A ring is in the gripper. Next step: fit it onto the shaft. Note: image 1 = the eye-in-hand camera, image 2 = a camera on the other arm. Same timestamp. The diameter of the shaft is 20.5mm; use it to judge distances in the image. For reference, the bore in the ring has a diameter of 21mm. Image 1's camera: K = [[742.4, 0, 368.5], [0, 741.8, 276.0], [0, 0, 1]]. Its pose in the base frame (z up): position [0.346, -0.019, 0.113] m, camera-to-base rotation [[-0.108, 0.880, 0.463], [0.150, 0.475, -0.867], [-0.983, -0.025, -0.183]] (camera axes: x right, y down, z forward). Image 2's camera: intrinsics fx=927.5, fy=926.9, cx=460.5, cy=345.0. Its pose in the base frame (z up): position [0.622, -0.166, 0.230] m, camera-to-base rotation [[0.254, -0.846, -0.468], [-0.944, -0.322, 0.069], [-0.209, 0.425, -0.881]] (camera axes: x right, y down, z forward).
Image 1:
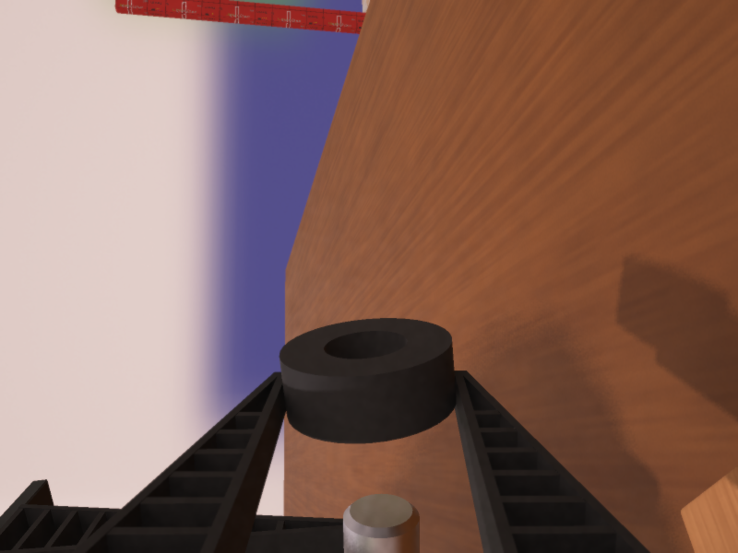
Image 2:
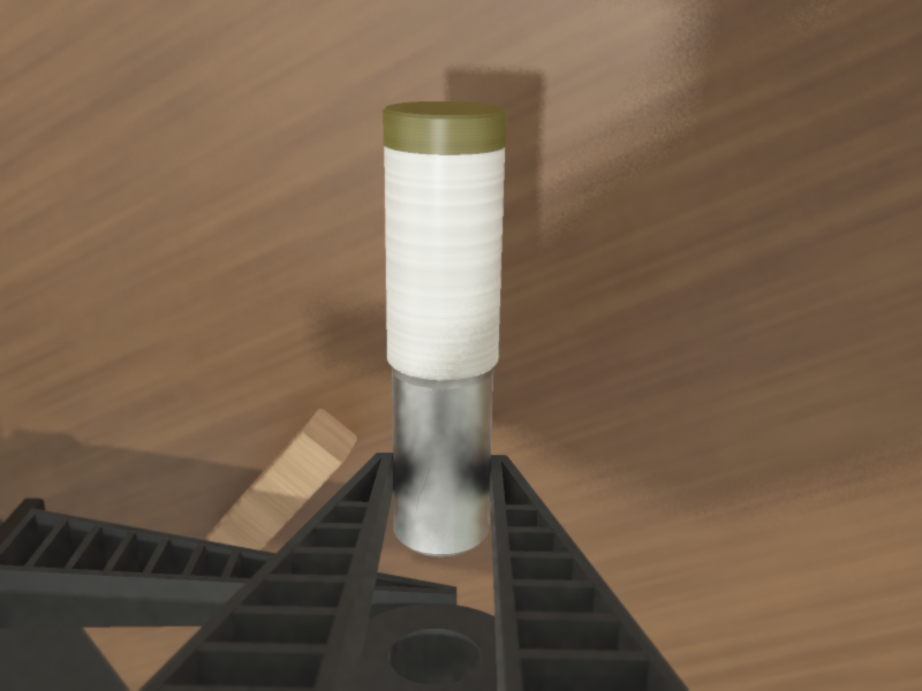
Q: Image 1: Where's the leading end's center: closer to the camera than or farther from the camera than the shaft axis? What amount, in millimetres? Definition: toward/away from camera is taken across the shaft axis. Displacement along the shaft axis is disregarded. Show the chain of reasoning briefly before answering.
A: Image 1: leading end at (371, 405), shaft at (381, 510)
Image 2: leading end at (434, 655), shaft at (441, 534)
Let g be the gap along the axis, d the offset away from image 1's camera, and s the offset to the right in image 1
s ≈ -2.0 mm
In image 1 it looks 25.7 mm out along the axis: 0.86 g + 0.52 d = 25.7
In image 2 it looks -1.2 mm across the axis (right is positive): 1.0 d + 0.05 s = -1.2
Solving: g = 30.5 mm, d = -1.1 mm
=> Closer, 1.1 mm
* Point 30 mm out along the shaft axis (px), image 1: (379, 405)
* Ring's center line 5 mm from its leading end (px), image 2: (434, 674)
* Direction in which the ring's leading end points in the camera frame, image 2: [0.02, -0.96, -0.29]
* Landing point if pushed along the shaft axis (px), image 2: (435, 539)
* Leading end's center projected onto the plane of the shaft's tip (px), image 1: (373, 512)

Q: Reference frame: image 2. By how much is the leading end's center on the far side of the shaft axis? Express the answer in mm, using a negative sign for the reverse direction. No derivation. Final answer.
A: -2.0

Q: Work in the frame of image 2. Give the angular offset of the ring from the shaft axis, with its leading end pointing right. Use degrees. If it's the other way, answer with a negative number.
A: 0
